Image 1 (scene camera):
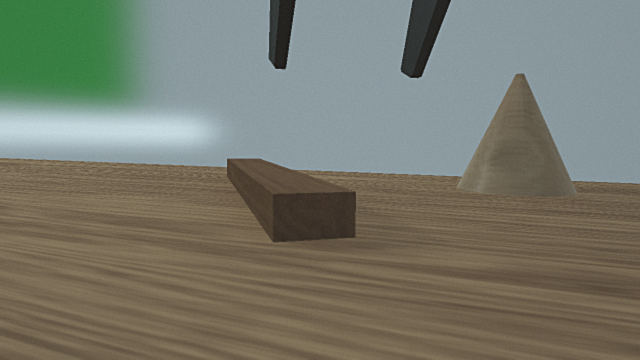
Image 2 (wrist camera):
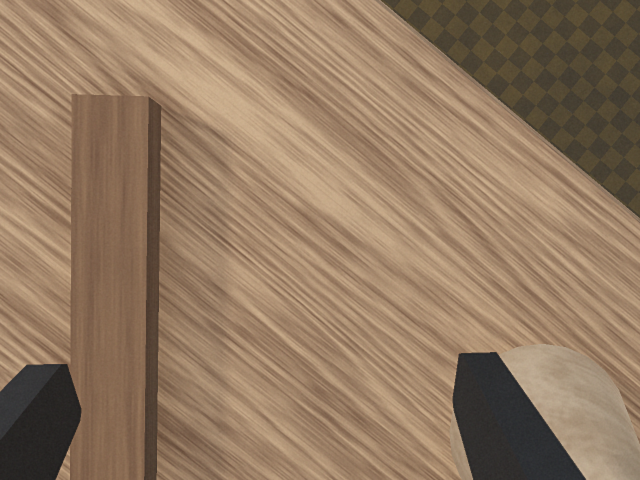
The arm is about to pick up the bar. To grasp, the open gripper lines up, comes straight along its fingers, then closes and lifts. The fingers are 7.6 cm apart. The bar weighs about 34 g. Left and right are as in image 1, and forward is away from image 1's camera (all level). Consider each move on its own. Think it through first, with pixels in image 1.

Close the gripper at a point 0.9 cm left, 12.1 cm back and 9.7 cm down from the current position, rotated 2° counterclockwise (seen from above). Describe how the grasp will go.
Open fingertips: (211, 349) and (441, 312)
Their height above the table: -3.1 cm
Way in: a finger hits the table at (492, 235).
Answer: A finger hits the table on the way in.

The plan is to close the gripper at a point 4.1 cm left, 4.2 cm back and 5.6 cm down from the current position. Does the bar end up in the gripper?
Open fingertips: (183, 173) and (338, 171)
Their height above the table: 1.1 cm
Way in: clear.
The fingers overlap it by 0.6 cm from their tips.
Width at the pads: 2.2 cm
Once gripped, the pads press on it head-on.
Weight: about 34 g
Center of mass: (263, 180)
The pads can hold that.
Answer: Yes.

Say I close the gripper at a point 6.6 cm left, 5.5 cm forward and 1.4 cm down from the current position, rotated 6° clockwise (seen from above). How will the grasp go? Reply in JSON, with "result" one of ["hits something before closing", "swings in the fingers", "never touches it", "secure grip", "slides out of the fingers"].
Open fingertips: (193, 101) and (302, 104)
Their height above the table: 5.2 cm
Way in: clear.
Between the pads: nothing. They close 8.5 cm to the side of it.
Answer: {"result": "never touches it"}

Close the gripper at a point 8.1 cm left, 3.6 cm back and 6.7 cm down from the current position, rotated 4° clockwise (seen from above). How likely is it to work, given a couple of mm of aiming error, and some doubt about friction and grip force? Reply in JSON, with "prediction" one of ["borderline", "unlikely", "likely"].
Open fingertips: (107, 195) and (265, 191)
Their height above the table: -0.1 cm
Way in: a finger hits the bar at (268, 167).
Answer: {"prediction": "unlikely"}

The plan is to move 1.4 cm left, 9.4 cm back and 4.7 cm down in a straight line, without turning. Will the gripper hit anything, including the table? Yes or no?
Path of the gripper's tip: (347, 70) to (323, 160)
Height above the table: 6.6 cm to 1.9 cm
Nothing is in the way.
Answer: No
